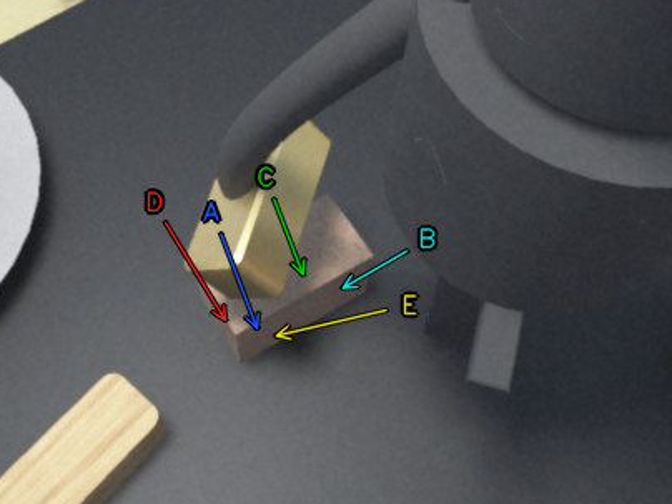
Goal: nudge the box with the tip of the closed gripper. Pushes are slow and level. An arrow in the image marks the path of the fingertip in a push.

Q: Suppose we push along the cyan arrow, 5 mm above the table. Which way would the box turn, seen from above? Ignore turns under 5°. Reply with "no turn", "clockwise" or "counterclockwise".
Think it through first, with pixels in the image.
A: The push goes from [407, 250] to [343, 287].
In the image, it goes mostly left.
The center of mass is at [284, 279]. Projected to the push's height, it's at [284, 291].
The push's line passes below the center of mass.
Pushing left, below the center of mass, turns it clockwise.
Answer: clockwise
